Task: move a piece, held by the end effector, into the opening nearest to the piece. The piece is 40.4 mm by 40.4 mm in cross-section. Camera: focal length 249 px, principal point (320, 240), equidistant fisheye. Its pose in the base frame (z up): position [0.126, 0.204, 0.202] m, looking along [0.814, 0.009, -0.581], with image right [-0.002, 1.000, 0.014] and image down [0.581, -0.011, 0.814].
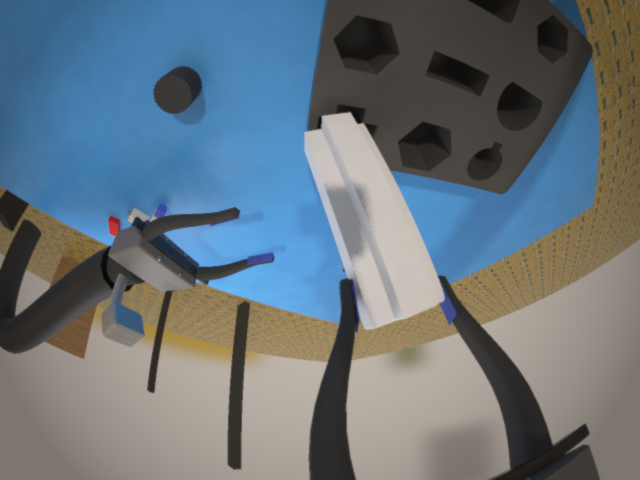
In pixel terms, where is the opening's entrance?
(346, 132)
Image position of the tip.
(333, 135)
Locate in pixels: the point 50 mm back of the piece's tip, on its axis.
(359, 195)
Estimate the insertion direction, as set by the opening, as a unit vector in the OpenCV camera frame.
[-0.01, -0.81, 0.58]
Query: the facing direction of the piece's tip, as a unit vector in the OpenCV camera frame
[-0.28, -0.89, 0.35]
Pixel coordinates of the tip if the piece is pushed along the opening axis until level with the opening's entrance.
(332, 130)
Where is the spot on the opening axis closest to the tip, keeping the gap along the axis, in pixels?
(347, 138)
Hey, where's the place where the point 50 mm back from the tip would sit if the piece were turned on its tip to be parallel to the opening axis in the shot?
(338, 184)
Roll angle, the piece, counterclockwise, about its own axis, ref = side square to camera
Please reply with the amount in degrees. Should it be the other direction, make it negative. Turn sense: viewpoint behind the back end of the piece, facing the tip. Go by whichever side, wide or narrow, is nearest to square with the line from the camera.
-22
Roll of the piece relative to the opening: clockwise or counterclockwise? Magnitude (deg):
counterclockwise, 8 degrees
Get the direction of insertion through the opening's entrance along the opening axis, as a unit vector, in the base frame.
[0.00, 0.00, -1.00]
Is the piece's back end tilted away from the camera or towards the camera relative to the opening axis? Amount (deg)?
away, 17 degrees
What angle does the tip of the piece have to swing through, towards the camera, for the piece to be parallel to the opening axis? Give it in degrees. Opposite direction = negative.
-17
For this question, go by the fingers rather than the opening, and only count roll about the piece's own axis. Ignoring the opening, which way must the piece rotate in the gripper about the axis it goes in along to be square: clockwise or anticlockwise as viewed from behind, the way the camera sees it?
anticlockwise
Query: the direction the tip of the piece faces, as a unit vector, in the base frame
[-0.24, -0.27, -0.93]
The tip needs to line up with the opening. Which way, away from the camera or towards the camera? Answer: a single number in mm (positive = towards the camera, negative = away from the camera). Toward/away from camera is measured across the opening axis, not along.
-3.5
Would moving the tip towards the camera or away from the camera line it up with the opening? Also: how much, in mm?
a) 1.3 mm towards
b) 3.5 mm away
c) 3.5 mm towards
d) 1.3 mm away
b
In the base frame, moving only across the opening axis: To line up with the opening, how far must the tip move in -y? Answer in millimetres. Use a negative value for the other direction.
-9.6
